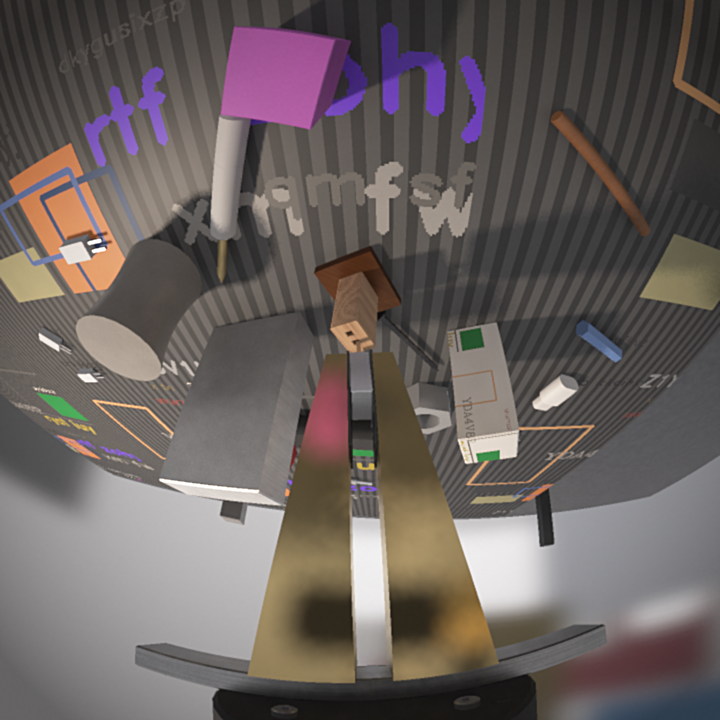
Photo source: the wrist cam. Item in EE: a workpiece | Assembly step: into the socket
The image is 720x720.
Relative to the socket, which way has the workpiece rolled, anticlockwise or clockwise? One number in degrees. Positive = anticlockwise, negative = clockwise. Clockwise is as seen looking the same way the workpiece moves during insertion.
-26
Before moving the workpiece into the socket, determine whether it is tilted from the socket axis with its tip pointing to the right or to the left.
left
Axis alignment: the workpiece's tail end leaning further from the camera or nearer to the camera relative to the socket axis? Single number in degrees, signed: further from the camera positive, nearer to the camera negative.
-21
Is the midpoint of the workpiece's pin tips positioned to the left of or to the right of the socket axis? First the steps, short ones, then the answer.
Tip at (358, 348), socket at (353, 338)
Gap along the axis ≈ 1.4 mm
Pushed straight in, it lands at (358, 346)
Its miss has a component of 5.9 px to the right
Scale that way ≈ 2.73 px/mm
Offset = 5.9 / 2.73 = 2.2 mm
=> right
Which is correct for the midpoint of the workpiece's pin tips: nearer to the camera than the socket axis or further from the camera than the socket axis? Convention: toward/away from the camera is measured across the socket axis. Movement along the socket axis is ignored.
further
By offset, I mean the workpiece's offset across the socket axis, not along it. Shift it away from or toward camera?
Toward
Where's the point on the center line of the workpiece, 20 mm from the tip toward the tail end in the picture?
(360, 381)
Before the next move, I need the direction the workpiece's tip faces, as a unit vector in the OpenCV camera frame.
[-0.04, -0.54, 0.84]
